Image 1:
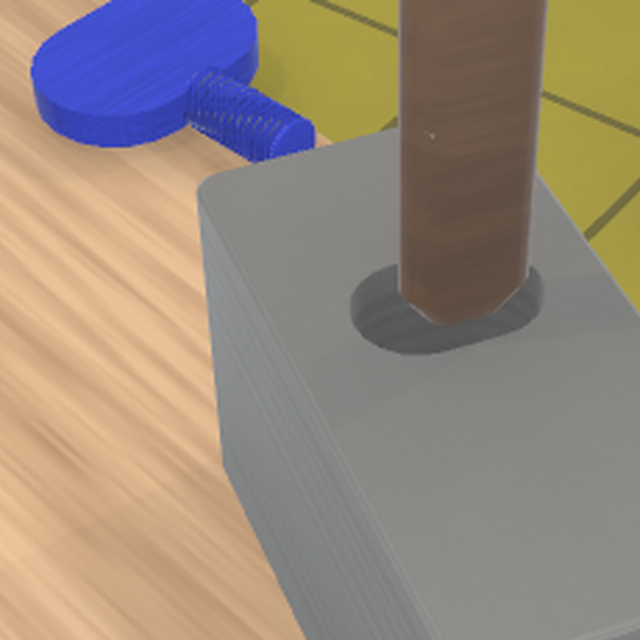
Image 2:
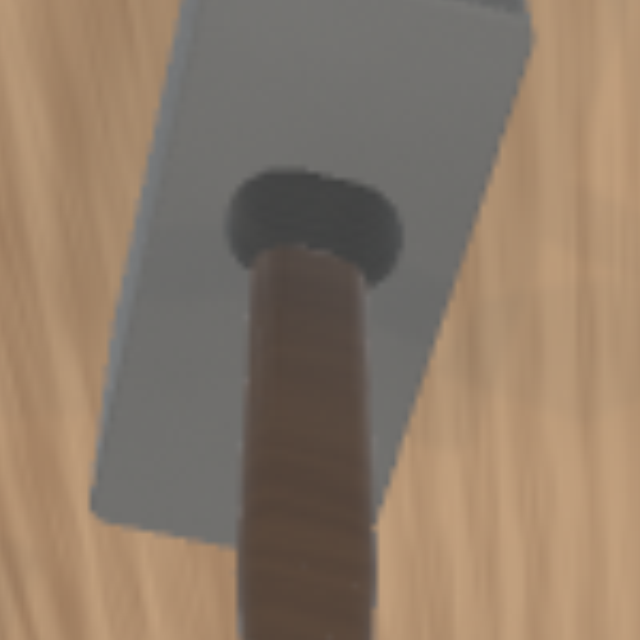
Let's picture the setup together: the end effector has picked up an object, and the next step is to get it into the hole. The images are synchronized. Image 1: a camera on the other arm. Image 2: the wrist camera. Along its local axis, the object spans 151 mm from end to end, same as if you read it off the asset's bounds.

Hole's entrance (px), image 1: (447, 299)
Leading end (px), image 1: (462, 306)
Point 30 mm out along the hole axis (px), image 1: (454, 57)
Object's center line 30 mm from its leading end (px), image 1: (471, 63)
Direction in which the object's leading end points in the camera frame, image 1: [0.03, 0.61, 0.79]
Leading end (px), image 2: (308, 265)
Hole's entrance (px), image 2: (314, 232)
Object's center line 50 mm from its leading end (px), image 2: (307, 506)
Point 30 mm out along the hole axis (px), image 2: (315, 364)
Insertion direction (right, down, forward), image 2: [-0.01, -0.67, 0.74]
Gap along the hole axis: 2 mm
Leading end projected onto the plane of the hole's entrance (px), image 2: (308, 258)
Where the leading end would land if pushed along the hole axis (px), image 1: (462, 318)
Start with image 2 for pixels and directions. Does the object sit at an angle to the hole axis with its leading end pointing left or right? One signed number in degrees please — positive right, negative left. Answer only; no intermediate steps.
0
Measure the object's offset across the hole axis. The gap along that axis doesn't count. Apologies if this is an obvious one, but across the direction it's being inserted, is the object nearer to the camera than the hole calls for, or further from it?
further
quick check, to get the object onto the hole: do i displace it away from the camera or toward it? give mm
toward the camera, 3 mm
